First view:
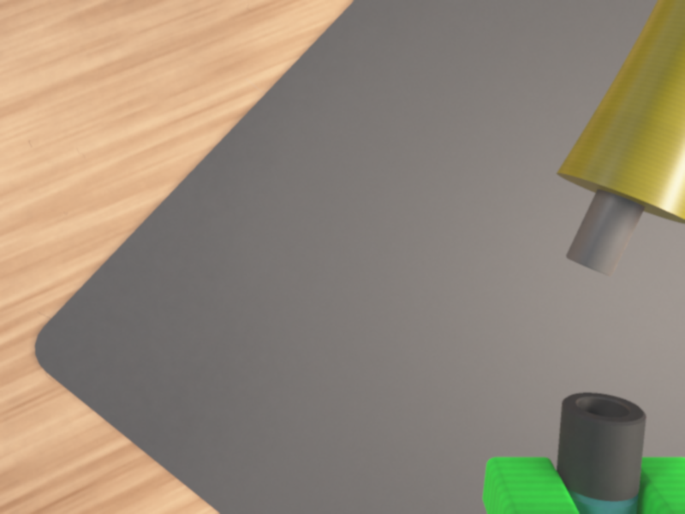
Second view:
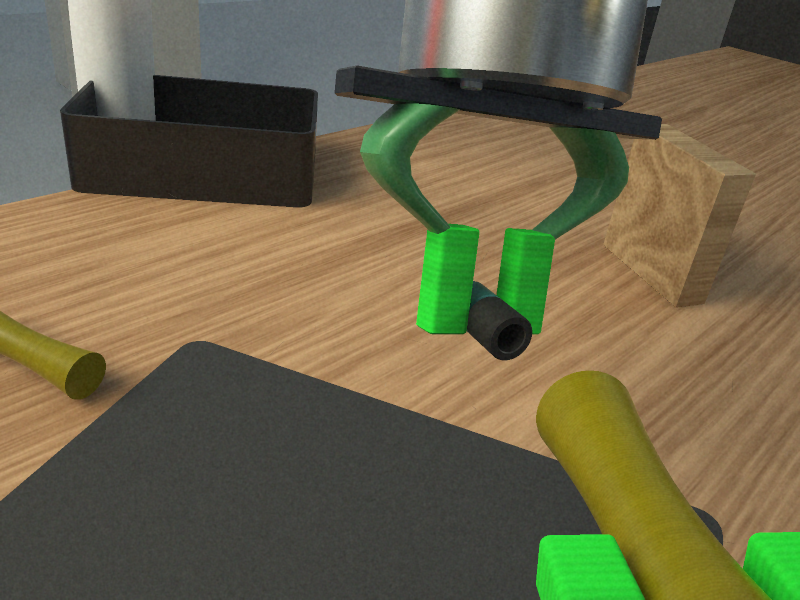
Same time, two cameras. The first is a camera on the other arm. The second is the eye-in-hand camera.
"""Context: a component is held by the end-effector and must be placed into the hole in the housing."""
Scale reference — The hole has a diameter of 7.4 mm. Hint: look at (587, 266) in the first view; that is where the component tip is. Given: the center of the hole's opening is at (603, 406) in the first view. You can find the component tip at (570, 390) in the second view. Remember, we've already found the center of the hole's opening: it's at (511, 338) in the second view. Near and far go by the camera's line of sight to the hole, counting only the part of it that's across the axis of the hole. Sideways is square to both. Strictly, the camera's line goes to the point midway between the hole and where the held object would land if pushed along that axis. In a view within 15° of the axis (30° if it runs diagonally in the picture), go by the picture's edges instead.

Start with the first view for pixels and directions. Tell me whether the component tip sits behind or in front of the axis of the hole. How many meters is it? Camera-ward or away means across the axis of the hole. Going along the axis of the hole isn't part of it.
behind, 0.0008 m
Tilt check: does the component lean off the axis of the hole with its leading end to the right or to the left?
left
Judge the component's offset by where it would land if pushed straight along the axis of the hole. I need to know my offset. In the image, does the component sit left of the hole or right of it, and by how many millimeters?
Left of it, 3.9 mm
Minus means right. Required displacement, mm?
-3.9 mm
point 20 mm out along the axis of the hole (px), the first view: (614, 279)
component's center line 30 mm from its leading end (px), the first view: (679, 77)
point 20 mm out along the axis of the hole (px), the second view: (557, 378)
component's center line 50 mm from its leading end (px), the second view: (654, 535)
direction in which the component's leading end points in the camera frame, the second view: [-0.05, -0.32, 0.95]
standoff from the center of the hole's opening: 0.0214 m
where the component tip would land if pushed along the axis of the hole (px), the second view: (520, 347)
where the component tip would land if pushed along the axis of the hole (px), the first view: (576, 400)
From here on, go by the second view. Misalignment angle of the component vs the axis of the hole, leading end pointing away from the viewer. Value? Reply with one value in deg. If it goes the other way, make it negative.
18
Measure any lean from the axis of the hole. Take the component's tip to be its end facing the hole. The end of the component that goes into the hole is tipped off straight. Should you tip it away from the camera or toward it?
toward
